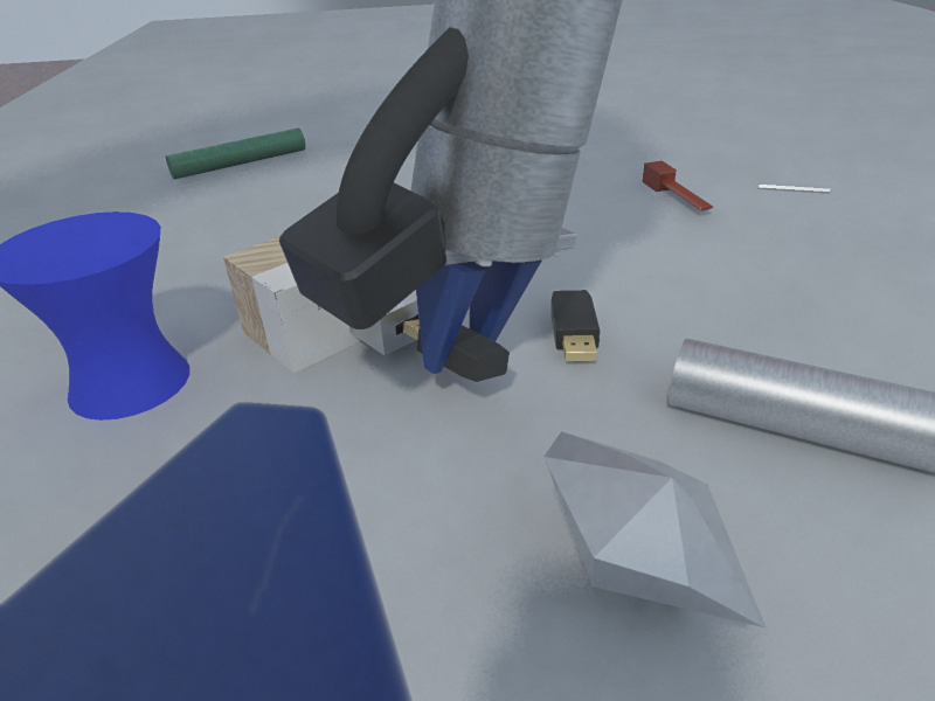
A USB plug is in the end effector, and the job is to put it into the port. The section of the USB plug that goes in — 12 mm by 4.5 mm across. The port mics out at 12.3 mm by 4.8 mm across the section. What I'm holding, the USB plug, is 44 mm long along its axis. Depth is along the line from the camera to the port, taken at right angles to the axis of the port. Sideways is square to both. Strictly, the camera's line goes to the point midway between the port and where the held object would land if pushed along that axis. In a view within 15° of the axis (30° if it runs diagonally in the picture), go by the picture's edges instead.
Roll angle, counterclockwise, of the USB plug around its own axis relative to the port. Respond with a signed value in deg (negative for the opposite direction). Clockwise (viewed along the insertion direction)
-15

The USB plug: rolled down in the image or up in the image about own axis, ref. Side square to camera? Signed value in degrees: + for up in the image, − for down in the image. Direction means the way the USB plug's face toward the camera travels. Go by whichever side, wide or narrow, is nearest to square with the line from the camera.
-30
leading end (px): (415, 324)
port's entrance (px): (408, 324)
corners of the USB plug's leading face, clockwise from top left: (403, 321), (428, 317), (426, 328), (402, 332)
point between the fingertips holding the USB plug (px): (455, 364)
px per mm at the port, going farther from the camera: 1.8
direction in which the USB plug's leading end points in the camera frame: [-0.66, -0.35, 0.66]
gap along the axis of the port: 4.9 mm
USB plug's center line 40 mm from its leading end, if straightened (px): (485, 366)
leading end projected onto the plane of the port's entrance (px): (407, 320)
